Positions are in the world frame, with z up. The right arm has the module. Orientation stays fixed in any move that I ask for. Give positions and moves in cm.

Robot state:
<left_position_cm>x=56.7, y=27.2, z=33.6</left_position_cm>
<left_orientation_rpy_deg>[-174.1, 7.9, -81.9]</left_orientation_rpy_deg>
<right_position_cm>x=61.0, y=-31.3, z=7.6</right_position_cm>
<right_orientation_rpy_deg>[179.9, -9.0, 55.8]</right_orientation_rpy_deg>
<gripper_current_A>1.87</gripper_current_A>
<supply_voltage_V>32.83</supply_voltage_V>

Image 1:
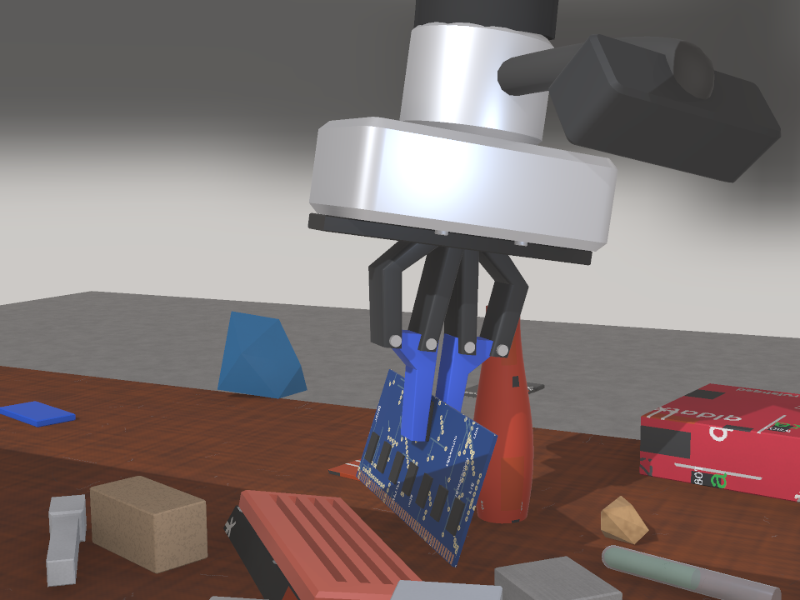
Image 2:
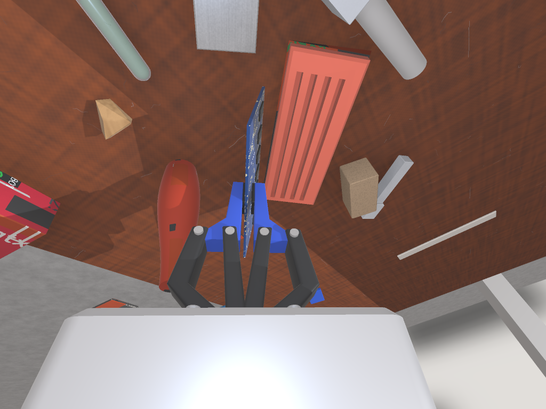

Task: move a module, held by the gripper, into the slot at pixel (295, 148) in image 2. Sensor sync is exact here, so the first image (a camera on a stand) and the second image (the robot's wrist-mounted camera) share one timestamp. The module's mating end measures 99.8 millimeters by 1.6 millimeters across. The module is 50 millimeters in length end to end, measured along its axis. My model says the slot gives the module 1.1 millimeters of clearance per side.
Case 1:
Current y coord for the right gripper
-31.3 cm
